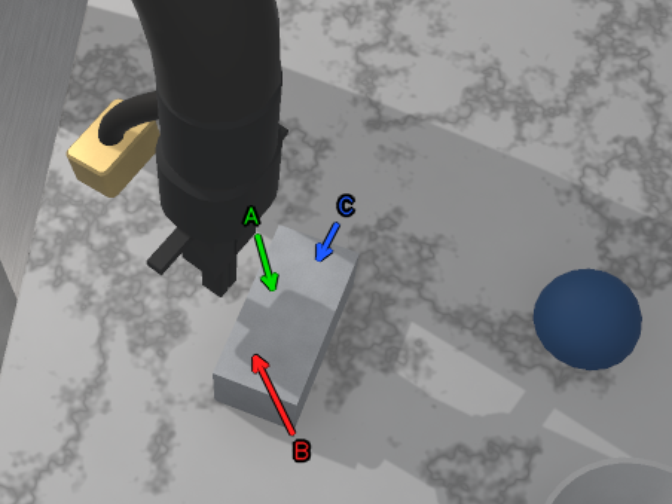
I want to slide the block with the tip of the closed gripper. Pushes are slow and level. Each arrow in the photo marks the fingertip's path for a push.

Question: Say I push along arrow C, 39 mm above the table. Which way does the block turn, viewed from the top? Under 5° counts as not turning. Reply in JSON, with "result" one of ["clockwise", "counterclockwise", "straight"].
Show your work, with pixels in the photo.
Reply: The push goes from (336, 224) to (319, 258).
In the photo, it goes mostly down.
The center of mass is at (286, 327). Projected to the push's height, it's at (287, 317).
The push's line passes through the center of mass.
Pushing down, through the center of mass, slides it with almost no turn.
Answer: {"result": "straight"}
